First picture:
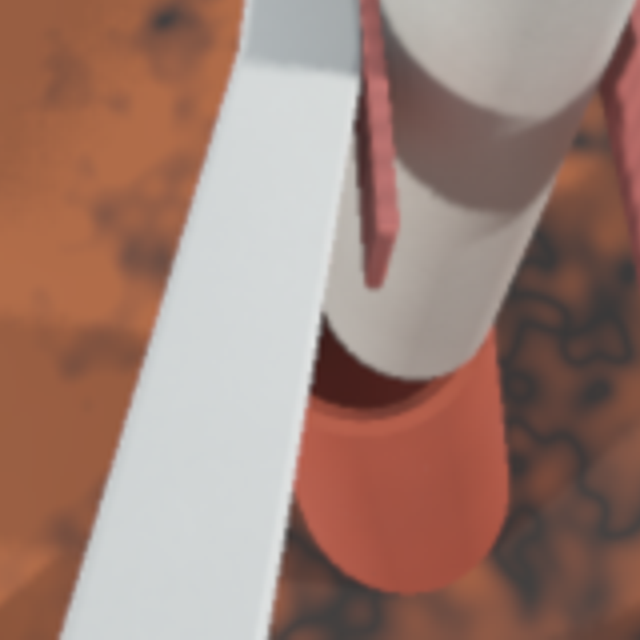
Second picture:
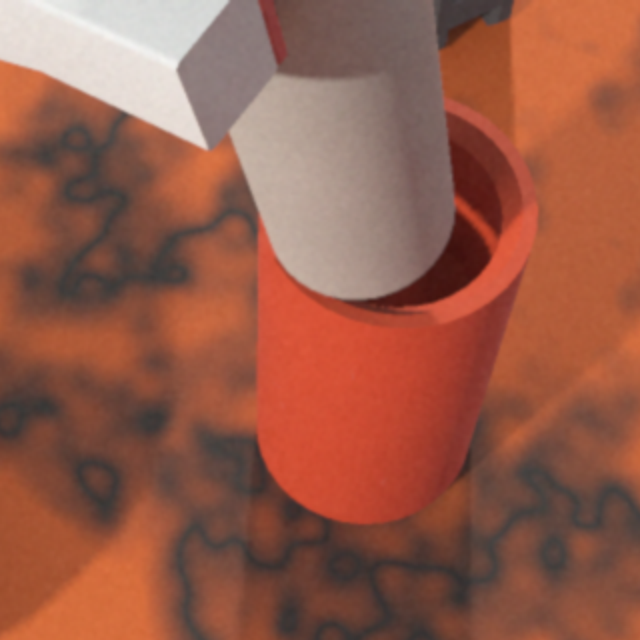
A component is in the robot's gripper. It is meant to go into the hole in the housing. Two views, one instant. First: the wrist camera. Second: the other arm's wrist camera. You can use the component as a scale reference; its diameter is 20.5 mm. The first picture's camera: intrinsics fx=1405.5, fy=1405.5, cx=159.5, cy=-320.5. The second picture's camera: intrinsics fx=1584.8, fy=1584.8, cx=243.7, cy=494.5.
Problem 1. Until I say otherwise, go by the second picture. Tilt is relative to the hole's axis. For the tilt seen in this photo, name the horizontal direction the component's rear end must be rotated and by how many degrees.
Right, 9°
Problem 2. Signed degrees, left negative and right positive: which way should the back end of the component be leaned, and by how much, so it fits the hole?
+9°
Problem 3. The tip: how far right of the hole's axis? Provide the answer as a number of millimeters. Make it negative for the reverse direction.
-4.1
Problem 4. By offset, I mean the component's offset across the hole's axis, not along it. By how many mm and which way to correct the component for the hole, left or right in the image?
4.1 mm right
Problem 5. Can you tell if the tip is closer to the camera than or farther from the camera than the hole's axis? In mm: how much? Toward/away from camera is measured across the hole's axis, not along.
Closer, 4.7 mm
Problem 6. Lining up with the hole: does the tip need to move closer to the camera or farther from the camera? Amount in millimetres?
Farther, 4.7 mm
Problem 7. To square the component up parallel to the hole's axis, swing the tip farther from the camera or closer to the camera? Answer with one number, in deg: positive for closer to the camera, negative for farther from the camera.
+8
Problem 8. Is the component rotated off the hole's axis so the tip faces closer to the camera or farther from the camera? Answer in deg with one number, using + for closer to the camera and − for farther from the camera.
-8
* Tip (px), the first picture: [406, 286]
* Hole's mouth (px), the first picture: [358, 298]
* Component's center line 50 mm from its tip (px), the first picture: [469, 79]
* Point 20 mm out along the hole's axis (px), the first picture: [339, 220]
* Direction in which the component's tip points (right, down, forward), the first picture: [0.01, 0.69, 0.72]
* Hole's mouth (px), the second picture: [398, 204]
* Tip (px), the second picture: [360, 211]
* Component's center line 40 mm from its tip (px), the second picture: [311, 6]
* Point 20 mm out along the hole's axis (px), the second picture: [415, 96]
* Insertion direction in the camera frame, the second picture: [0.00, 0.38, 0.93]
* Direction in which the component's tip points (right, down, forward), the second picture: [0.17, 0.27, 0.95]
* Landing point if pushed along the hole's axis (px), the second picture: [357, 236]
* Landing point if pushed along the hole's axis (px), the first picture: [409, 304]
